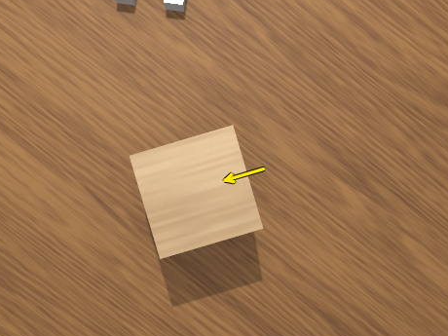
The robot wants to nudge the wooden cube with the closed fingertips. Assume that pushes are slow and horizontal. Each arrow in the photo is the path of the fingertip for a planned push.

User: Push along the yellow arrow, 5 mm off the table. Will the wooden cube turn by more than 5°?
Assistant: No.
